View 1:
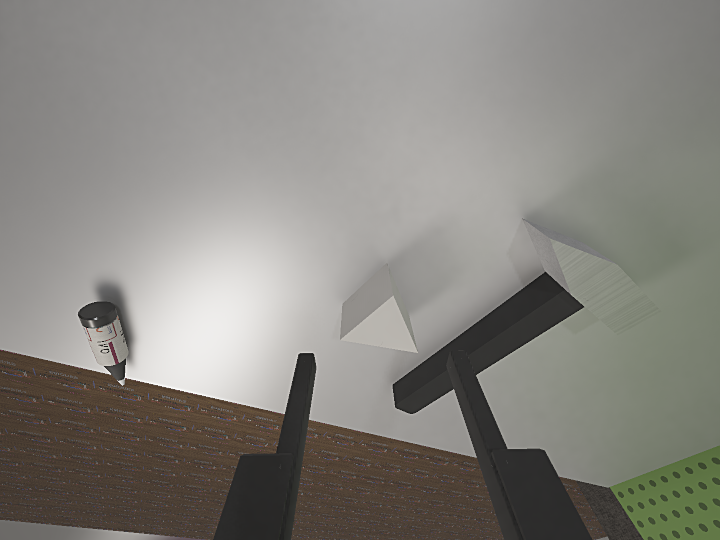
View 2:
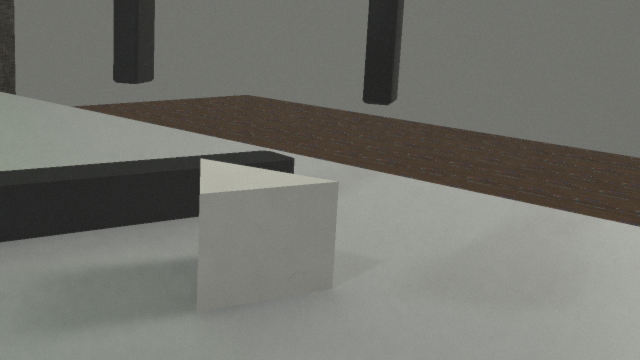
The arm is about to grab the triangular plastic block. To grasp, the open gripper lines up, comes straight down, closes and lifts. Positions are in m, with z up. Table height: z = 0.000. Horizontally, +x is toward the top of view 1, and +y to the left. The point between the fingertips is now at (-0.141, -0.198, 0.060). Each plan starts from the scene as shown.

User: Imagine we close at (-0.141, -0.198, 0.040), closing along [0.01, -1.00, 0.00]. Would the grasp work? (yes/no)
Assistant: no

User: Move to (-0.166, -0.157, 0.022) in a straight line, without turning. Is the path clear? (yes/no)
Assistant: no

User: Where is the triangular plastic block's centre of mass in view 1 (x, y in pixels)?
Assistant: (381, 311)

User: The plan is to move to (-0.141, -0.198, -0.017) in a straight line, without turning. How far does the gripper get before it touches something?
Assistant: About 0.061 m
